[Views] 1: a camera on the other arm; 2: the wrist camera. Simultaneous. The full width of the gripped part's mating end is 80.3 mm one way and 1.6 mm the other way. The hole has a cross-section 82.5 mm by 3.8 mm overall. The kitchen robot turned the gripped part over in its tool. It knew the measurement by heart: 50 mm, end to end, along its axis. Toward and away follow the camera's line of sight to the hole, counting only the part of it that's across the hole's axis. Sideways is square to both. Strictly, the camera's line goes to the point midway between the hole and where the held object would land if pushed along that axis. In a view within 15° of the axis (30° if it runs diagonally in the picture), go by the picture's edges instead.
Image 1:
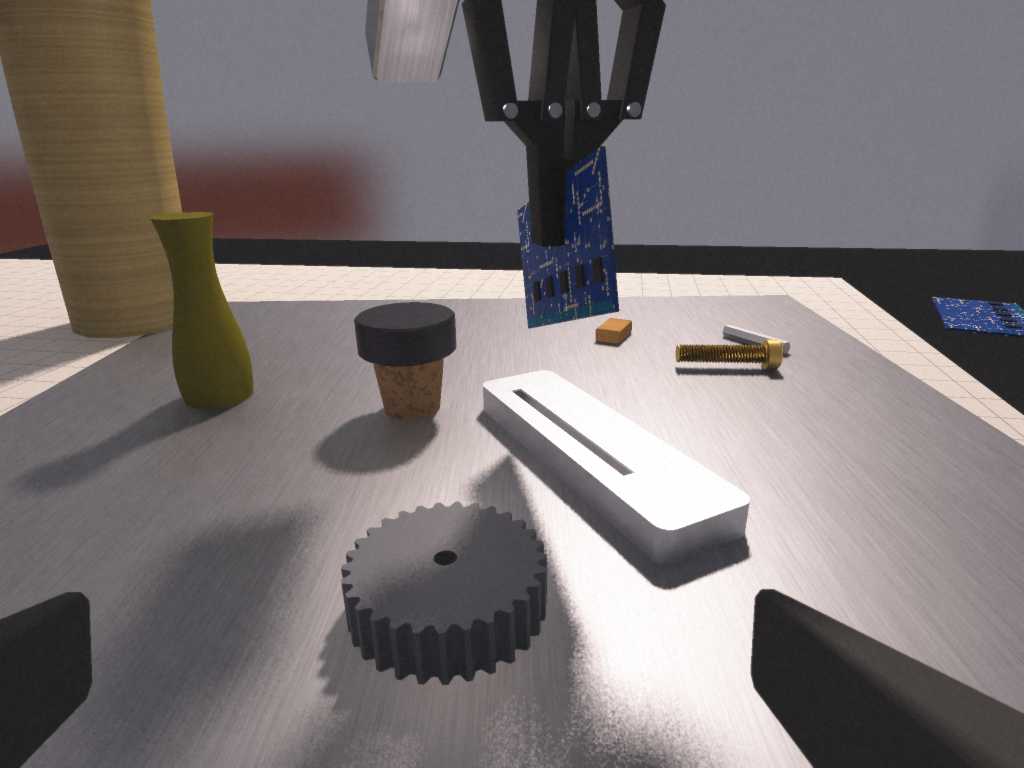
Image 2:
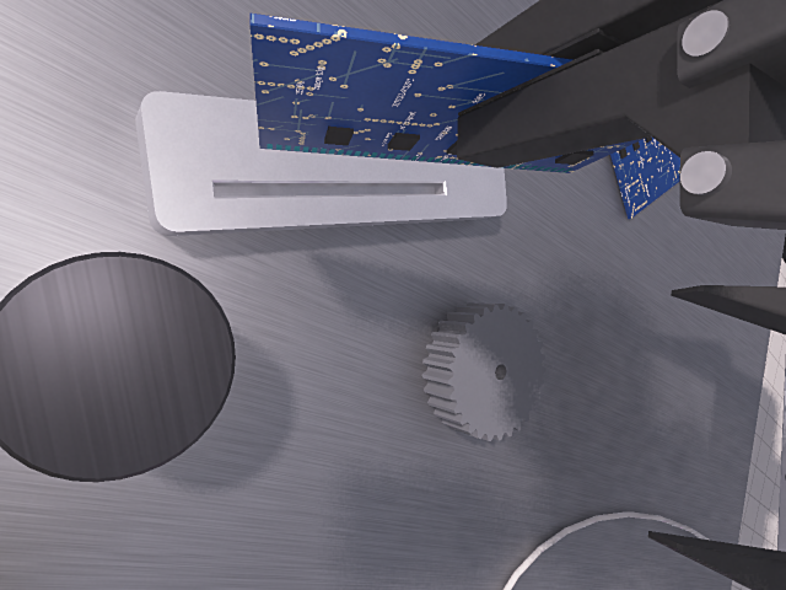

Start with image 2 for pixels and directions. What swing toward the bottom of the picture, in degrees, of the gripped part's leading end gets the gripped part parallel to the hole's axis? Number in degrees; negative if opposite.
-10

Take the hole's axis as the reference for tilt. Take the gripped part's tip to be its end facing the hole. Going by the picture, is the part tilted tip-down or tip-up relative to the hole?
tip-down

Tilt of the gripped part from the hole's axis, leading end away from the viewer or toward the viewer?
away

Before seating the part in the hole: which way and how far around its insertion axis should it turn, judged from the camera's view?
counterclockwise 8°

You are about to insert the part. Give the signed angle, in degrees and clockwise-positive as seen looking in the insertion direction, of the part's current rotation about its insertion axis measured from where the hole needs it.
+8°

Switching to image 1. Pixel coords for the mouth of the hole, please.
[564, 426]

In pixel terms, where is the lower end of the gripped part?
[566, 321]

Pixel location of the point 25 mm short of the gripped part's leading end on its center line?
[560, 252]

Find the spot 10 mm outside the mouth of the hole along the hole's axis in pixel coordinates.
[565, 402]

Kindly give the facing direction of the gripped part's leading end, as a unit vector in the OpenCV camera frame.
[0.09, 0.99, 0.05]

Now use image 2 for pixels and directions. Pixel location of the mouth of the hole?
[346, 188]

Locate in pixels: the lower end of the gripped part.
[426, 159]

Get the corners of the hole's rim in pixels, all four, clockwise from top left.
[214, 182], [444, 183], [445, 193], [216, 196]

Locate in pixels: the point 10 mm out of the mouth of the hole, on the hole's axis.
[362, 183]

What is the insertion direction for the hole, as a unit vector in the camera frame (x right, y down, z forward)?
[-0.56, -0.01, 0.83]

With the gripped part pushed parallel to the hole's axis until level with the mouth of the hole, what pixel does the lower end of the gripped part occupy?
[346, 188]

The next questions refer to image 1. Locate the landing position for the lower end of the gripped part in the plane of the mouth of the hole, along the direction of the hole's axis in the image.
[564, 425]

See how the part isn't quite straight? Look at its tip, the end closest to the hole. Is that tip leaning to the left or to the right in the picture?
Right
